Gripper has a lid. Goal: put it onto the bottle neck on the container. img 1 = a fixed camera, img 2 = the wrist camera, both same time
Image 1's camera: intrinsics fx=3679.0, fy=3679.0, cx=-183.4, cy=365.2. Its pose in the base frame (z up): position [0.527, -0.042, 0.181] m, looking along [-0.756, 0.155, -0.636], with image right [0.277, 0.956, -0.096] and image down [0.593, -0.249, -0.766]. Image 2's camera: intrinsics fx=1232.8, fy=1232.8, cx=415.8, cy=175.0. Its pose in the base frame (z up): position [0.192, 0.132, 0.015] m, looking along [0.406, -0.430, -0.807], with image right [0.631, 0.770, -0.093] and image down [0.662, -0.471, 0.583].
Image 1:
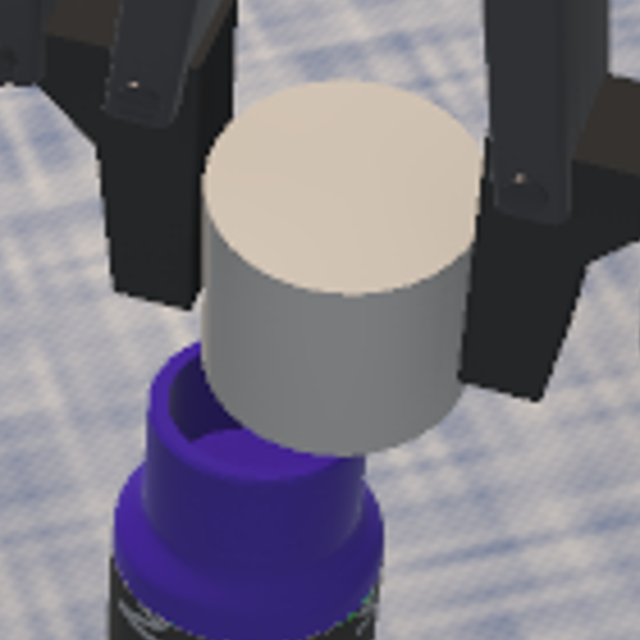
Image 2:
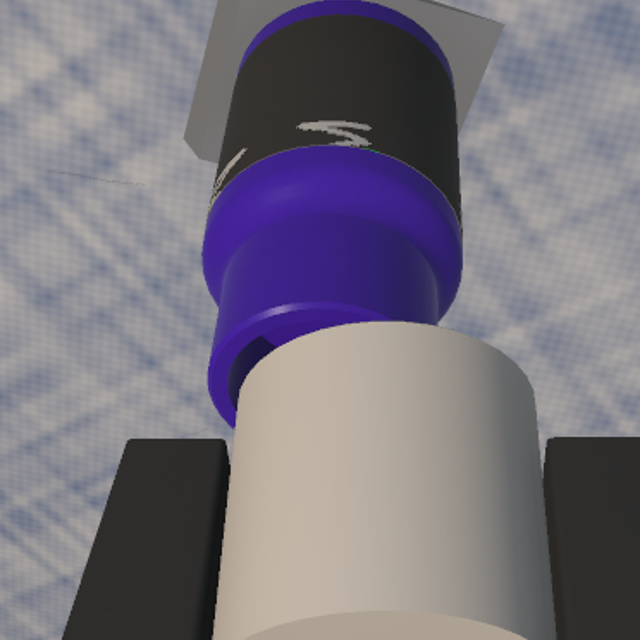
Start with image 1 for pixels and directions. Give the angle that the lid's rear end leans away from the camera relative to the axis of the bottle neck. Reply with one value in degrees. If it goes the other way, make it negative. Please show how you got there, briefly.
Leading end at (336, 350)
20 mm back along its center line: (344, 225)
If it were straight, that would be at (351, 205)
The difference has a component of 18.8 px closer to the camera
At about 6.56 px/mm, that's 18.8 / 6.56 = 2.9 mm
Its rear end leans asin(2.9 / 20) = 8° that way, so its leading end points farther from the camera
So: -8

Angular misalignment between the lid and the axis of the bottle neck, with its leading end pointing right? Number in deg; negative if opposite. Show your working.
Leading end at (336, 350)
20 mm back along its center line: (344, 225)
If it were straight, that would be at (351, 205)
The difference has a component of 5.6 px left
At about 10.11 px/mm, that's 5.6 / 10.11 = 0.6 mm
Its rear end leans asin(0.6 / 20) = 2° that way, so its leading end points right
So: 2

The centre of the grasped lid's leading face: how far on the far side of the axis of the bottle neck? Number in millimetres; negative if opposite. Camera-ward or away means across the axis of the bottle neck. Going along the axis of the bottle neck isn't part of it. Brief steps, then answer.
Image 1: leading end at (336, 350), bottle neck at (259, 403)
Image 2: leading end at (387, 408), bottle neck at (323, 389)
Let g be the gap along the axis, d the offset away from image 1's camera, and s the offset to the right in image 1
s ≈ 7.4 mm
In image 1 it looks 6.2 mm out along the axis: 0.72 g + 0.69 d - 0.01 s = 6.2
In image 2 it looks 1.4 mm out along the axis: 0.74 g - 0.64 d - 0.22 s = 1.4
Solving: g = 6.3 mm, d = 2.5 mm
So: 2.5
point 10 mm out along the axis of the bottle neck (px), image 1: (265, 333)
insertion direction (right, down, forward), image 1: [0.02, 0.73, 0.69]
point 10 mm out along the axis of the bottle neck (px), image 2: (317, 469)
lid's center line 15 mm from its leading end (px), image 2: (385, 557)
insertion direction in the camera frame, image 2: [0.00, -0.61, 0.79]
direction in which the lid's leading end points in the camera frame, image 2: [-0.01, -0.72, 0.69]
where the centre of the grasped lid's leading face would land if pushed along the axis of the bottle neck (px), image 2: (388, 360)
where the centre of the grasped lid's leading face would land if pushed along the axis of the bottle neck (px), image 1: (331, 394)
